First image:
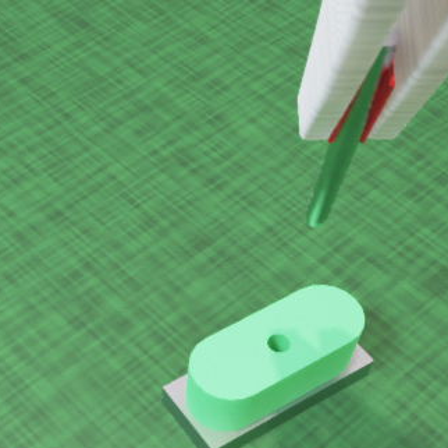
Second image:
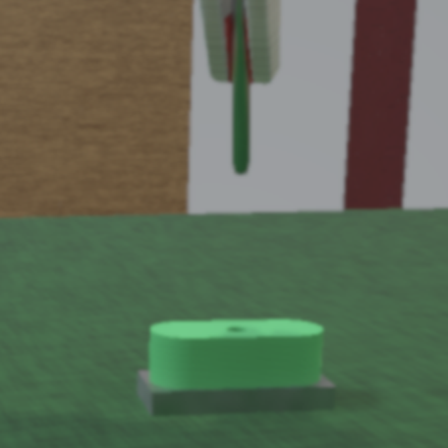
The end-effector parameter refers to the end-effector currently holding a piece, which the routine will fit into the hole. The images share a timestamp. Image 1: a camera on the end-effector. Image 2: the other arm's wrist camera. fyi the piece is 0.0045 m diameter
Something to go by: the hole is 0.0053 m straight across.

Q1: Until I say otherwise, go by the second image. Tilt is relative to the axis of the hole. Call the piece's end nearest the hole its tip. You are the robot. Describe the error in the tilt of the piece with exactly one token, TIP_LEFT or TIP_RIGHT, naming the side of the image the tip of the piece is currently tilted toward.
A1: TIP_RIGHT
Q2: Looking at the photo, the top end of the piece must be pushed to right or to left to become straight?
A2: right
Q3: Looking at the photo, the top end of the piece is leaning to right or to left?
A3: left
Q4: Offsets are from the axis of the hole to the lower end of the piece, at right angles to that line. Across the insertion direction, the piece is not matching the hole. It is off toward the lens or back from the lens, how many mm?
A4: Toward the lens, 1.3 mm.
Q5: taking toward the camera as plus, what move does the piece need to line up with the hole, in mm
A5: -1.3 mm
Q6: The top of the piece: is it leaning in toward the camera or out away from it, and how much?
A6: In toward the camera, 8.9 degrees
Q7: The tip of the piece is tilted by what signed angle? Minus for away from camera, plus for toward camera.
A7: -8.9°
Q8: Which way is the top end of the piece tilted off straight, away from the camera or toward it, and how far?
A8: Toward the camera, 8.9 degrees
